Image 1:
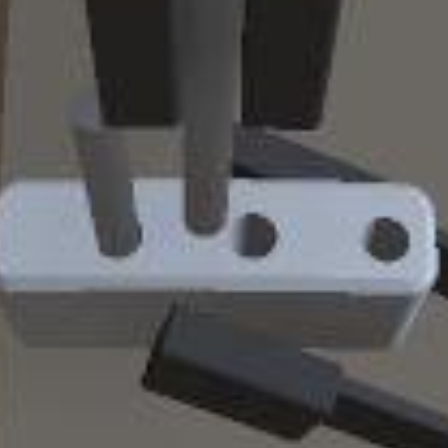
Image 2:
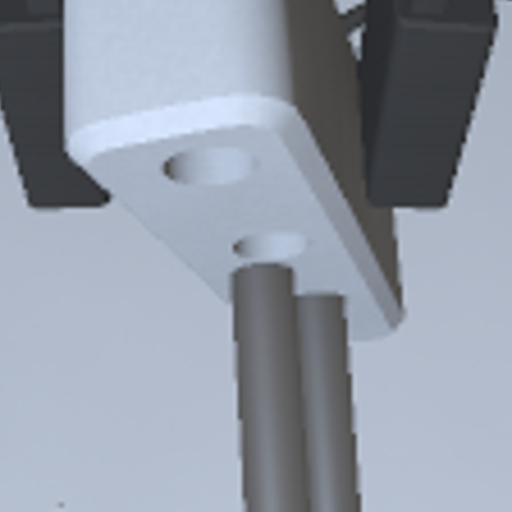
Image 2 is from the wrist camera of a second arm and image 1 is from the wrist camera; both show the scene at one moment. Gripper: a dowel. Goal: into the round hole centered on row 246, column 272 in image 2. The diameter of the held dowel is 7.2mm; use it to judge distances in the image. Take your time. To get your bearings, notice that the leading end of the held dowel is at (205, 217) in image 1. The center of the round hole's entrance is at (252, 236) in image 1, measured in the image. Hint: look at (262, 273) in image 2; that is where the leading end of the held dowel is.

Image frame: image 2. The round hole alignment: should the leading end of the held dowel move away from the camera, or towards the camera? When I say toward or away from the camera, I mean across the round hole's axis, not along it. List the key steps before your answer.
Image 2: tip at (262, 273), round hole at (272, 246)
Image 1: tip at (205, 217), round hole at (252, 236)
Let g be the gap along the axis, d the offset away from image 2's camera, and s the offset to the right in image 2
s ≈ -1.3 mm
In image 2 it looks 3.0 mm out along the axis: 0.94 g + 0.34 d = 3.0
In image 1 it looks -8.2 mm across the axis (right is positive): -0.99 d - 0.13 s = -8.2
Solving: g = 0.1 mm, d = 8.5 mm
So: Towards

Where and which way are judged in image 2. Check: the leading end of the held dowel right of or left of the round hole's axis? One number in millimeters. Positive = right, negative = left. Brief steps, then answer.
Tip at (262, 273), round hole at (272, 246)
Gap along the axis ≈ 0.2 mm
Pushed straight in, it lands at (262, 272)
Its miss has a component of 12.1 px left
Scale that way ≈ 9.15 px/mm
Offset = 12.1 / 9.15 = 1.3 mm
So: -1.3

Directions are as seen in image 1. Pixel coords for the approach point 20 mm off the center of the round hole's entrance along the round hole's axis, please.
(258, 178)

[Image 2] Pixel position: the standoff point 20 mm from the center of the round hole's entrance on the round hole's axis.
(285, 431)

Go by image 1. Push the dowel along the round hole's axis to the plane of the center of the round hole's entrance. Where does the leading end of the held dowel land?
(205, 218)
